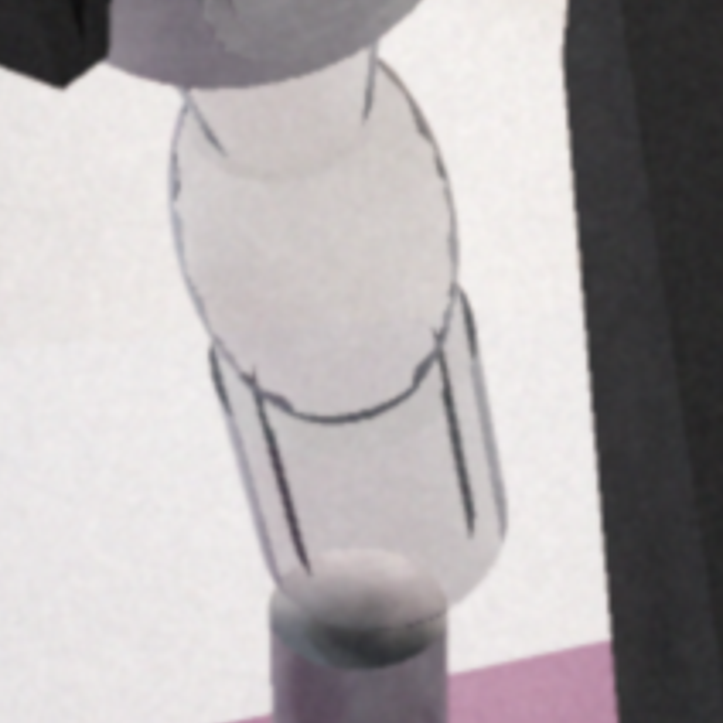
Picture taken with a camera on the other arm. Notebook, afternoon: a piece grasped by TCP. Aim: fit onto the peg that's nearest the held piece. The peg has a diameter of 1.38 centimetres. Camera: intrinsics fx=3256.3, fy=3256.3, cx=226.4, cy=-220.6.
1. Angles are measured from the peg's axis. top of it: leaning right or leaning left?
left
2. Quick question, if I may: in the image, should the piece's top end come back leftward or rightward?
It should come back 7.1° rightward.
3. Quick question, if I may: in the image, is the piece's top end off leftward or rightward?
It is off 7.1° leftward.
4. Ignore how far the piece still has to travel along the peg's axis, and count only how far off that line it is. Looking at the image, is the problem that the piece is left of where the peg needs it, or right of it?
It's right of it.
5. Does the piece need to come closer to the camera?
Yes.
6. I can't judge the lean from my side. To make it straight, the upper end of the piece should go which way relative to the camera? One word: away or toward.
away
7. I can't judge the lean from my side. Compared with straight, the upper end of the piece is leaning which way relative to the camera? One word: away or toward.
toward
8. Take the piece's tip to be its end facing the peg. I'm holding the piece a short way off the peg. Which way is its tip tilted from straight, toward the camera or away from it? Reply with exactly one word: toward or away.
away
